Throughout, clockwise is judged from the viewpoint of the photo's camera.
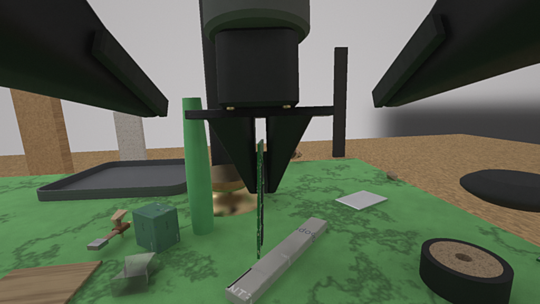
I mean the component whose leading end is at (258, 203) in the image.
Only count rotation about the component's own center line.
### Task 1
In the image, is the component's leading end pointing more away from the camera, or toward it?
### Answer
toward
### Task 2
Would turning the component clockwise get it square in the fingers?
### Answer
no
